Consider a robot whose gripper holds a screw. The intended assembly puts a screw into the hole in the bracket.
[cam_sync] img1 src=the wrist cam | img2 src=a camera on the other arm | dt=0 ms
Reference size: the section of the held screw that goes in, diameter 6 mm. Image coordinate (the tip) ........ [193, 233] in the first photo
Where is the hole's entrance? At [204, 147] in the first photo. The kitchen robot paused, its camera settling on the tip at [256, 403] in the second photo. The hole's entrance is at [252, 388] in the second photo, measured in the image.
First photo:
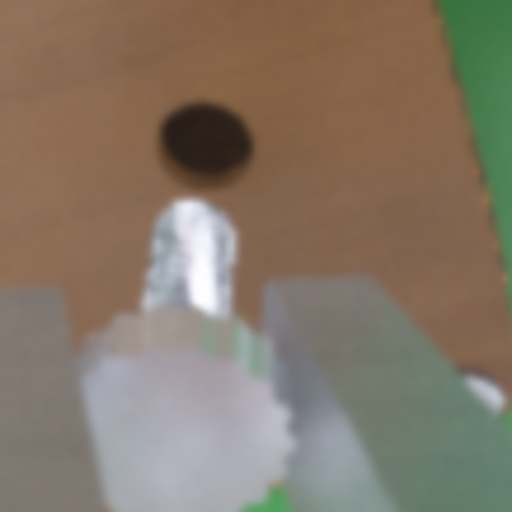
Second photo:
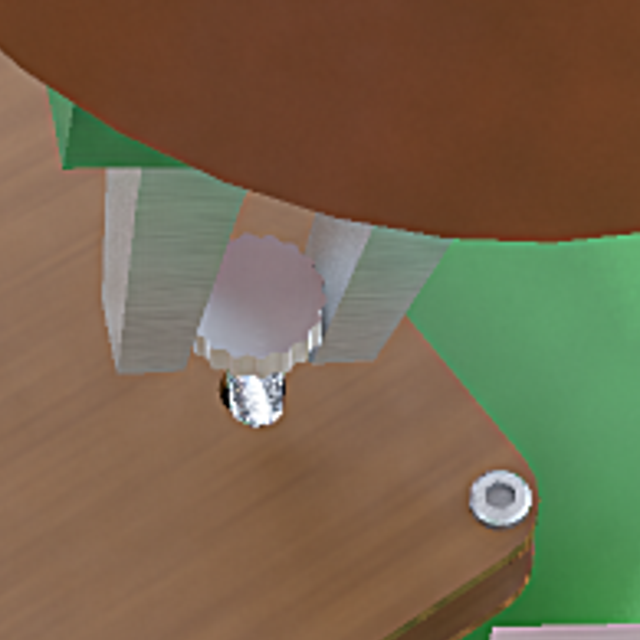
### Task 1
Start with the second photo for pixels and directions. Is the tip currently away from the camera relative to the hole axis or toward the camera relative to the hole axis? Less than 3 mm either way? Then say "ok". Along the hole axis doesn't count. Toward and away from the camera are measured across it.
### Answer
Toward

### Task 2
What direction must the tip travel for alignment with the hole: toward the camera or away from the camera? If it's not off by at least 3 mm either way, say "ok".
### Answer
Away
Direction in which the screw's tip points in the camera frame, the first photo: [0.20, -0.48, 0.85]
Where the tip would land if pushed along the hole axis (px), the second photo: [260, 424]

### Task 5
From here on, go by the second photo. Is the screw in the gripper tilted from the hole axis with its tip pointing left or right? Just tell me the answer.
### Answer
Left
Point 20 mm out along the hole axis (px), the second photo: [234, 297]

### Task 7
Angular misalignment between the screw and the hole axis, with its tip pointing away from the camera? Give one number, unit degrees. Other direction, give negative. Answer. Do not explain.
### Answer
2
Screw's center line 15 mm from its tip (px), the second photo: [255, 337]
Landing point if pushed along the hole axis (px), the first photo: [200, 201]
